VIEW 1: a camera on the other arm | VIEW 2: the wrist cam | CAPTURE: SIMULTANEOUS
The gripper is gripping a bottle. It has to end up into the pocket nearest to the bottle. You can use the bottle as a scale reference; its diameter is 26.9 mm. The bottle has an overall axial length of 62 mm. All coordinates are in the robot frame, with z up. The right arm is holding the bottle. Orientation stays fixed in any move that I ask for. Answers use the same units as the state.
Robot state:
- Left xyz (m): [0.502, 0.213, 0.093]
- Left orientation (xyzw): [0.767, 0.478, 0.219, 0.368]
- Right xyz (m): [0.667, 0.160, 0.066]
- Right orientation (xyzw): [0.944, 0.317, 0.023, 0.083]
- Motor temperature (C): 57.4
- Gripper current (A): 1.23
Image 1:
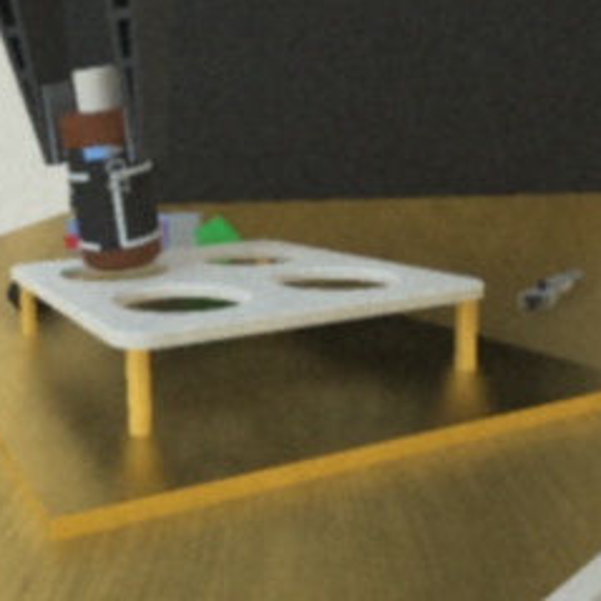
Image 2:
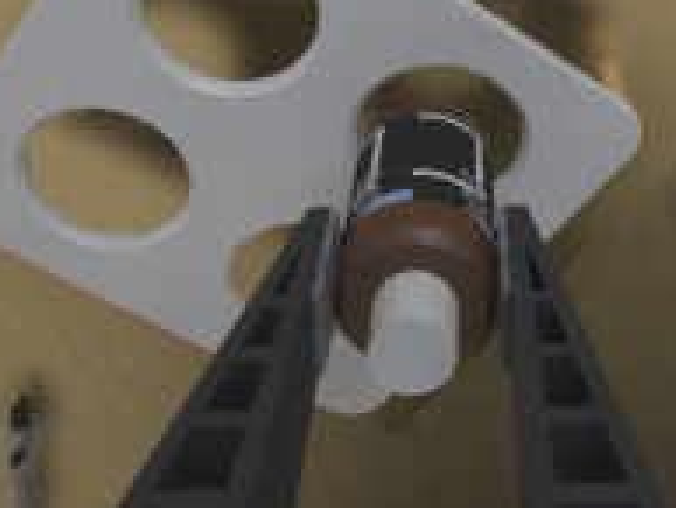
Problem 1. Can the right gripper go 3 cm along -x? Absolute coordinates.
[0.637, 0.160, 0.066]
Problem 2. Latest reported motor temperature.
57.4 C
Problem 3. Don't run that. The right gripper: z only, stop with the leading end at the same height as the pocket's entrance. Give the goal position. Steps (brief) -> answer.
Now at [0.667, 0.160, 0.066]
Move by [0.000, 0.000, -0.004]
x: 0.667 + 0.000 = 0.667
y: 0.160 + 0.000 = 0.160
z: 0.066 - 0.004 = 0.062
=> [0.667, 0.160, 0.062]
